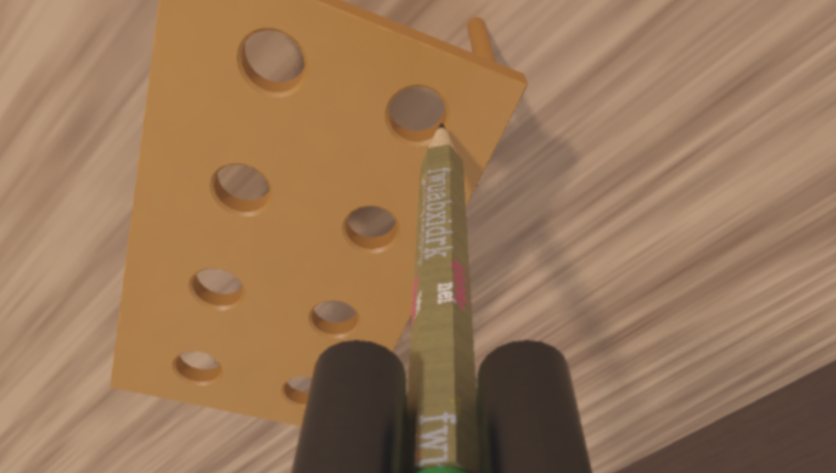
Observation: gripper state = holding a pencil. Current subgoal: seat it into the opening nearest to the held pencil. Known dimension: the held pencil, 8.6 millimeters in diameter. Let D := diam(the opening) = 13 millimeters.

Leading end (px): (441, 124)
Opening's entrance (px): (417, 116)
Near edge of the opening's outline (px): (414, 88)
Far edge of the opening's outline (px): (420, 143)
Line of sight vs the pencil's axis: 21°
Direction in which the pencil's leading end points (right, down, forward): [0.00, -0.62, 0.78]
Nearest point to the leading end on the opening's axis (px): (418, 123)
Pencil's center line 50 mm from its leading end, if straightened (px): (458, 263)
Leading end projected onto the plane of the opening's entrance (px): (440, 117)

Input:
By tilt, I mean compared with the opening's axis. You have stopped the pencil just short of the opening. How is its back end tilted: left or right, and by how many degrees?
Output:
Left, 3°

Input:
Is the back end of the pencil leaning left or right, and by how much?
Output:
Left, 3°

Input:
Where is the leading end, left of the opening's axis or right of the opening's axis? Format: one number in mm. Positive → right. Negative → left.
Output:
5.1

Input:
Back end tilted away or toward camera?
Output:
toward

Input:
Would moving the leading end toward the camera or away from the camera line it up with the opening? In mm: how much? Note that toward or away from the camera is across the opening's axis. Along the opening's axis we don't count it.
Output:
Toward, 0.8 mm
